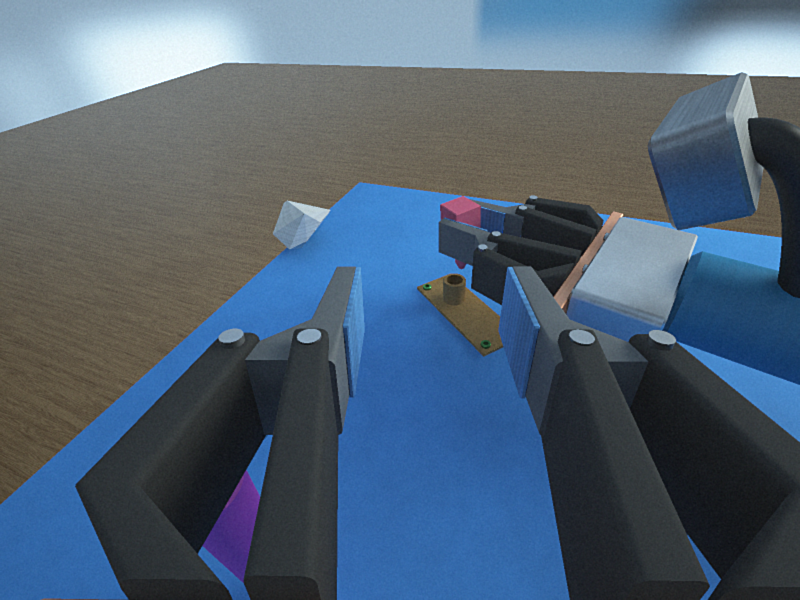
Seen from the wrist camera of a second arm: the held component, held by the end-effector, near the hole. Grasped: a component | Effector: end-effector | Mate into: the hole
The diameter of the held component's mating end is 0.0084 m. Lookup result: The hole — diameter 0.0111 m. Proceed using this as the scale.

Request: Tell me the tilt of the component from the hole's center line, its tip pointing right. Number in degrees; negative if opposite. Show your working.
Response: Tip at [461, 267]
30 mm back along its center line: [460, 227]
If it were straight, that would be at [463, 227]
The difference has a component of 2.8 px left
At about 1.66 px/mm, that's 2.8 / 1.66 = 1.7 mm
Its top leans asin(1.7 / 30) = 3° that way, so its tip points right
Answer: 3
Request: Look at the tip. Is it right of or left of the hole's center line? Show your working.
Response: Tip at [461, 267], hole at [454, 279]
Gap along the axis ≈ 10.8 mm
Pushed straight in, it lands at [461, 280]
Its miss has a component of 6.5 px right
Scale that way ≈ 1.5 px/mm
Offset = 6.5 / 1.5 = 4.3 mm
Answer: right
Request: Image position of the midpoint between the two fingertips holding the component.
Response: [453, 225]
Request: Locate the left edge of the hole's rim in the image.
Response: [446, 279]
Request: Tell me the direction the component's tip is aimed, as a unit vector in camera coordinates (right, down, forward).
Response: [0.11, 0.77, 0.63]
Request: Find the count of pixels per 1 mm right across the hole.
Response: 1.5
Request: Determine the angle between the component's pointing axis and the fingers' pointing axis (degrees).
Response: 93 degrees
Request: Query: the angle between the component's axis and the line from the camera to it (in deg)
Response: 54 degrees
